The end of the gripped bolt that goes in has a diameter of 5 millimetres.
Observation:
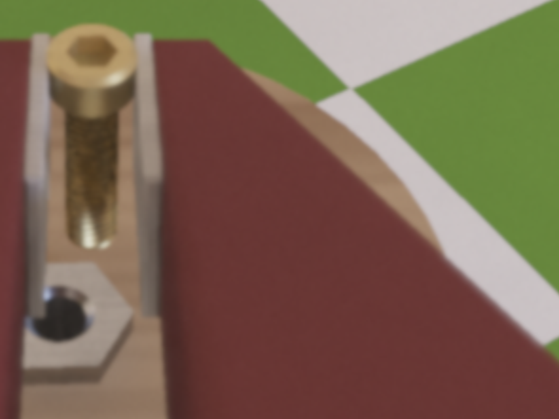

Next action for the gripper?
Move the gripped bolt 3.2 mm to the left. Then push it straight in.
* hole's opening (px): (58, 313)
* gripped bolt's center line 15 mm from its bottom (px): (91, 117)
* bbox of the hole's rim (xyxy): [30, 291, 87, 336]
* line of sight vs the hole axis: 38°
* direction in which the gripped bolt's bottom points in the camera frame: [0.00, 0.71, 0.71]
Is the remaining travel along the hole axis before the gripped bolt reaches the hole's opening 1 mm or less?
no
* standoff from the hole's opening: 12.1 mm
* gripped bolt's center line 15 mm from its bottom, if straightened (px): (91, 117)
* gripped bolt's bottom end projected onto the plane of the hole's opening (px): (90, 312)
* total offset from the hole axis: 3.2 mm
